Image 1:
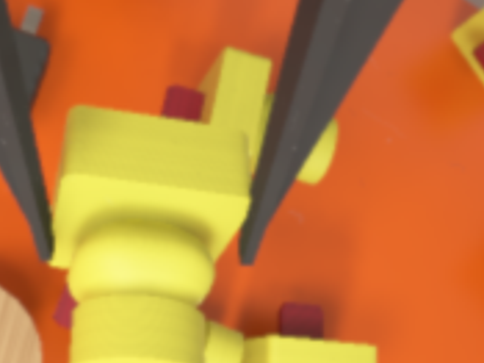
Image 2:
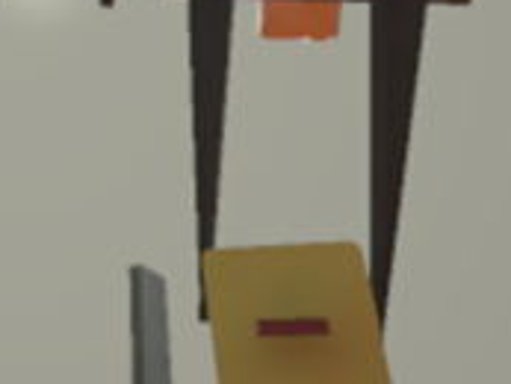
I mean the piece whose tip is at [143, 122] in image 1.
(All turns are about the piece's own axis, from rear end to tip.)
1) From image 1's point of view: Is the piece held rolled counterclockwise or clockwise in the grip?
Clockwise
